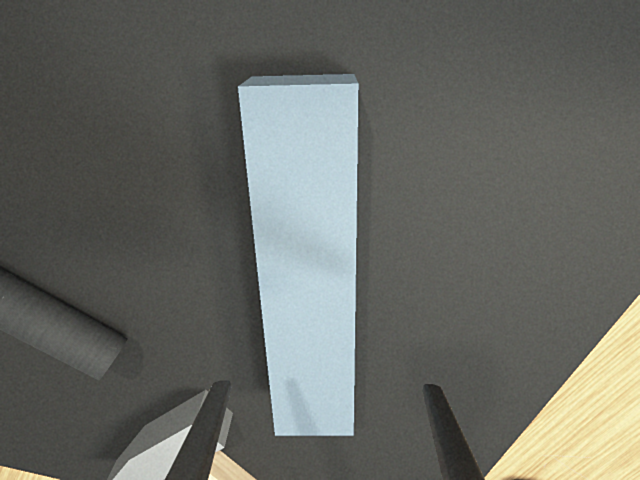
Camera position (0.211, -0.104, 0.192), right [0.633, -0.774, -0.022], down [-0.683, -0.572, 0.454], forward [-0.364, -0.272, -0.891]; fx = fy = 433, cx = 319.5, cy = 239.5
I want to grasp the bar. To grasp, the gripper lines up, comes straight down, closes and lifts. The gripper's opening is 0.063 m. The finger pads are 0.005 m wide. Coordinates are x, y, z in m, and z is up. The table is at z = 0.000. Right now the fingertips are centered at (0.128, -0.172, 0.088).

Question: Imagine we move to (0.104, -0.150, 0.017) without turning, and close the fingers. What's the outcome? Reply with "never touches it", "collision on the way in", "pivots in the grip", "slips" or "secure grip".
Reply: collision on the way in
